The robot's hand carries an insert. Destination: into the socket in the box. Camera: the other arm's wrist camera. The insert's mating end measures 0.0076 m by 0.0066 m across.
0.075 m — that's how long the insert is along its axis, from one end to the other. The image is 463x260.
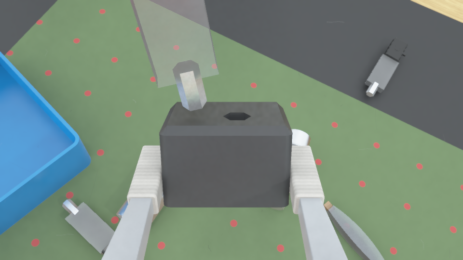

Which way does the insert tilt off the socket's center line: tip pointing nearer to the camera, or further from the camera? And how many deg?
further, 19°
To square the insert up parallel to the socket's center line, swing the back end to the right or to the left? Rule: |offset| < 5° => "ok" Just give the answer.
right
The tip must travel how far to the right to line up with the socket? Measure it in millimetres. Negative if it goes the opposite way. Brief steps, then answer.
Tip at (195, 104), socket at (237, 116)
Gap along the axis ≈ 4.0 mm
Pushed straight in, it lands at (195, 116)
Its miss has a component of 41.7 px to the left
Scale that way ≈ 3.22 px/mm
Offset = 41.7 / 3.22 = 13.0 mm
Answer: +13.0
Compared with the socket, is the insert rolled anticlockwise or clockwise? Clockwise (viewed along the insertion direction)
anticlockwise
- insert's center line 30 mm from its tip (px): (171, 12)
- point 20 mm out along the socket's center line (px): (237, 51)
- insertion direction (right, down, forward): [0.00, 0.94, 0.35]
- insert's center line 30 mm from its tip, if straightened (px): (191, 2)
